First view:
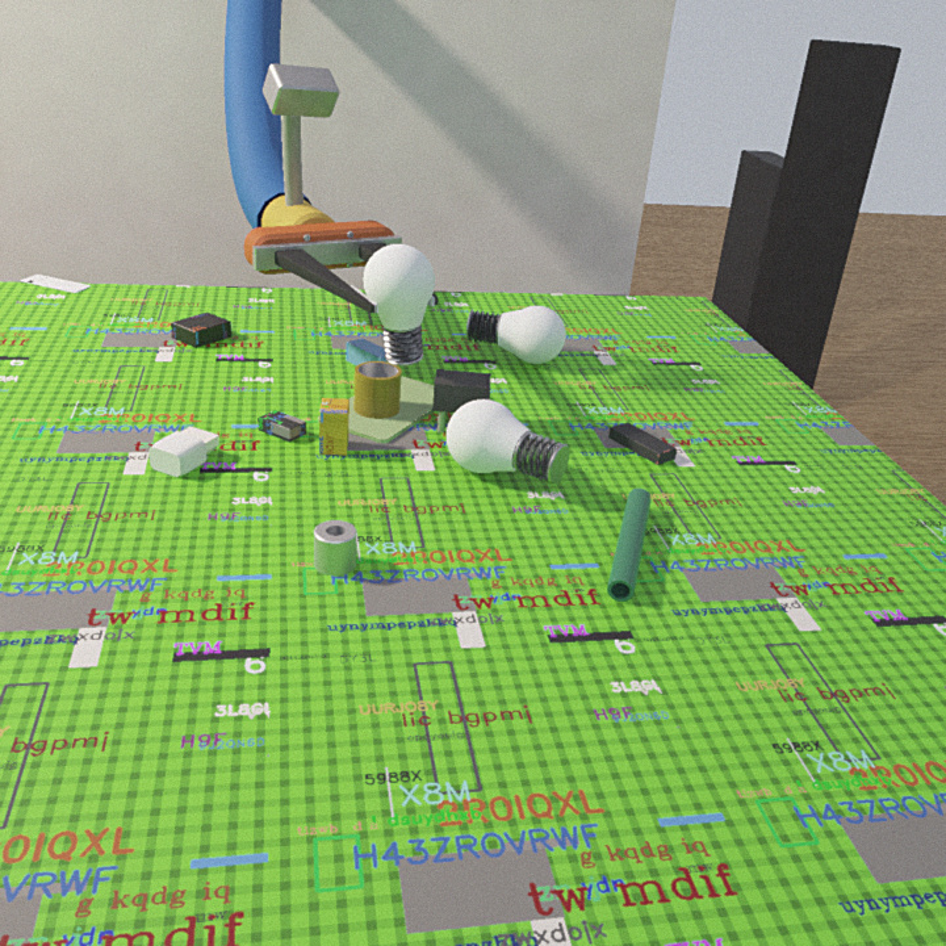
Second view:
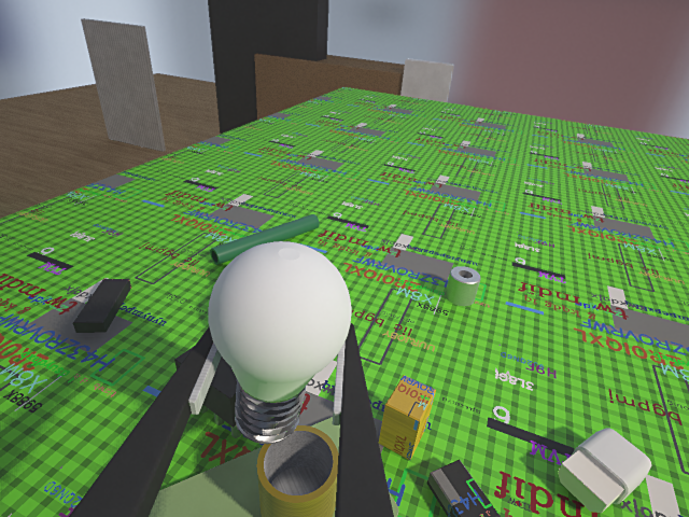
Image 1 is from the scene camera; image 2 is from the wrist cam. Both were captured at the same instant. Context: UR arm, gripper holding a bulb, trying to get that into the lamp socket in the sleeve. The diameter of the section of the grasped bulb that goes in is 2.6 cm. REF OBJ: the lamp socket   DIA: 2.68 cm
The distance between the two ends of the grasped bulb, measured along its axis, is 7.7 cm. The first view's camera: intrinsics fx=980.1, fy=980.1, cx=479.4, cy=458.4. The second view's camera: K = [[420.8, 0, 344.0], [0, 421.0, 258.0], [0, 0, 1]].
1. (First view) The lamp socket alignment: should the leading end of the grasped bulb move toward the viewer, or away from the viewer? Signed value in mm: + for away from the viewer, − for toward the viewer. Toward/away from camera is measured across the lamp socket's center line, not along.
3.3
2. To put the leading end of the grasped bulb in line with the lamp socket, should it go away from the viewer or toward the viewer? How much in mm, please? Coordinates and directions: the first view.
3.3 mm away
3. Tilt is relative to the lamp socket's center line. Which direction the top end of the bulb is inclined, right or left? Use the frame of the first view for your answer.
It is inclined to the left.
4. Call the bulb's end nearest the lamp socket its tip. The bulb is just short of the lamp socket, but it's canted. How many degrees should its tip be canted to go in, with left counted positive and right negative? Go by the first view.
+6°
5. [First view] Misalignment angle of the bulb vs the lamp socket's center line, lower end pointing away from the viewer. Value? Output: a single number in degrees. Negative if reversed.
3
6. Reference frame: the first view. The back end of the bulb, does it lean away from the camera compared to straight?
No
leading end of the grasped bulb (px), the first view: (404, 358)
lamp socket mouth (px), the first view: (378, 370)
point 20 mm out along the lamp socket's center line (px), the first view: (379, 342)
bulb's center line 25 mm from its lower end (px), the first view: (402, 323)
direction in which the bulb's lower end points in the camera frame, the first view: [0.02, 0.86, 0.51]
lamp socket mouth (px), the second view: (298, 460)
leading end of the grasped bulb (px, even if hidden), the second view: (267, 416)
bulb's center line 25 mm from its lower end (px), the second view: (273, 373)
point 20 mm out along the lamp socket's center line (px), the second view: (299, 428)
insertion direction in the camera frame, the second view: [-0.06, 0.84, 0.53]
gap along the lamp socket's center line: 11.0 mm
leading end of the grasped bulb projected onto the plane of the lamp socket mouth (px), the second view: (268, 433)
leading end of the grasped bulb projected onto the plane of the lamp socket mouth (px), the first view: (403, 373)
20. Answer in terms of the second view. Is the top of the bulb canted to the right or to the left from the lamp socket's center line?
right
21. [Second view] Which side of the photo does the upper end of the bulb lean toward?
The right.
